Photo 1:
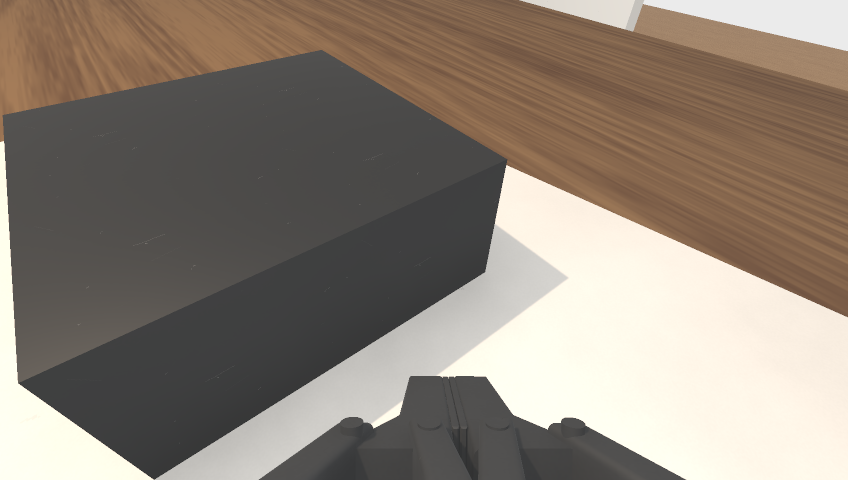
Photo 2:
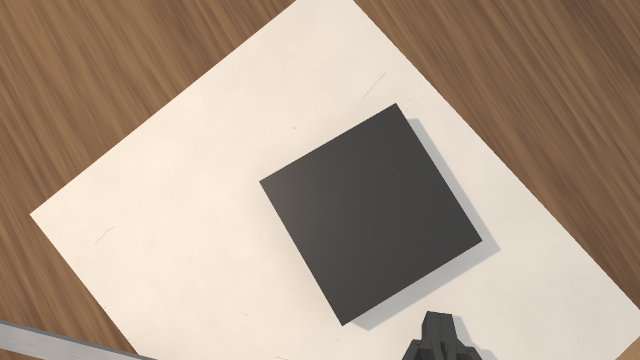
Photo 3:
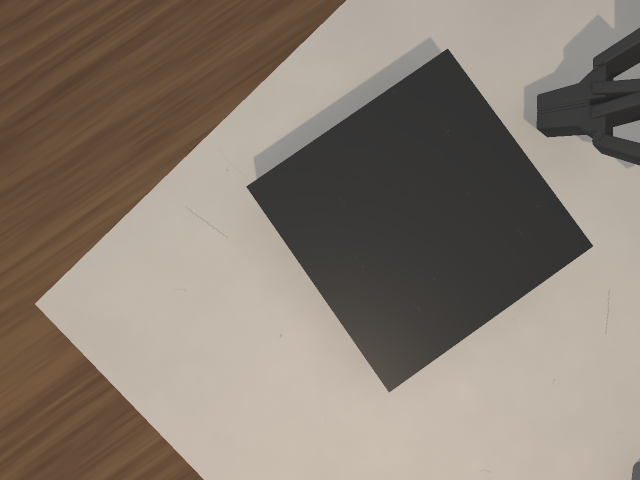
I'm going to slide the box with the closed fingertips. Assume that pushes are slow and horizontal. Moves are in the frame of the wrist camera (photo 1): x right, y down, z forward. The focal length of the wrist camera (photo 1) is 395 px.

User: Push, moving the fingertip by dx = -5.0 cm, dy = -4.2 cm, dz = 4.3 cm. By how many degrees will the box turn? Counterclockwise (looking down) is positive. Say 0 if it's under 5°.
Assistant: 0

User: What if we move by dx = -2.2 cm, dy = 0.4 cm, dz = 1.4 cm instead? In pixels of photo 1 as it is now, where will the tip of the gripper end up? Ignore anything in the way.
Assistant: [374, 406]

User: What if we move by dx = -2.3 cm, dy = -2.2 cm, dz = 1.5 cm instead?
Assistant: [371, 325]
